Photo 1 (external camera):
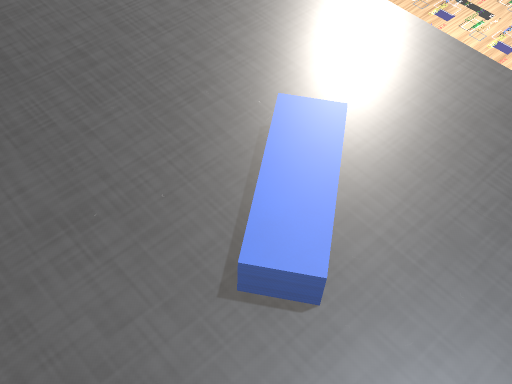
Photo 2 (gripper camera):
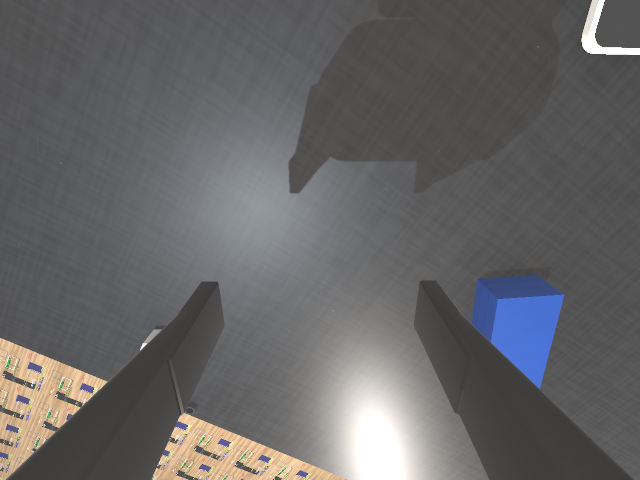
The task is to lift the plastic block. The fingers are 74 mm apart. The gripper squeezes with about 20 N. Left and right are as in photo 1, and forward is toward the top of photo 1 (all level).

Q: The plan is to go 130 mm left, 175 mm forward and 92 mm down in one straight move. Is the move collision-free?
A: No.
